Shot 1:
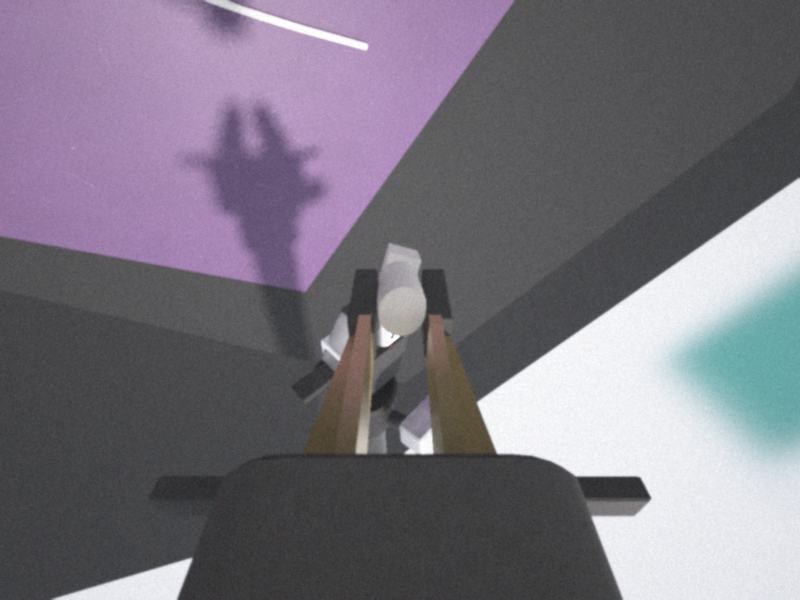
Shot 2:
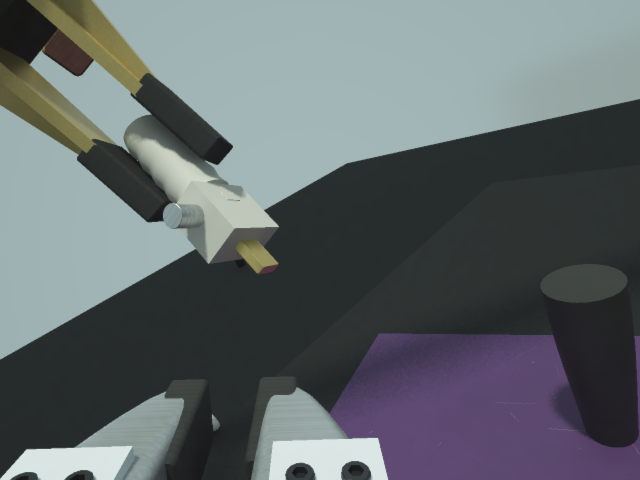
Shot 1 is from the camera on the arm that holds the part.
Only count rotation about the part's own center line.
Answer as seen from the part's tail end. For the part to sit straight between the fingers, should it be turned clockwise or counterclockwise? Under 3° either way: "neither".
Counterclockwise
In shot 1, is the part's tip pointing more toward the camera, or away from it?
Away
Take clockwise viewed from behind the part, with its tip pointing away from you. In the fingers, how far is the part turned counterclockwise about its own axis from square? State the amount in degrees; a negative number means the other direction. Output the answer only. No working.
-15
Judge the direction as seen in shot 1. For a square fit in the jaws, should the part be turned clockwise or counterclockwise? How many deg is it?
Counterclockwise, 15°
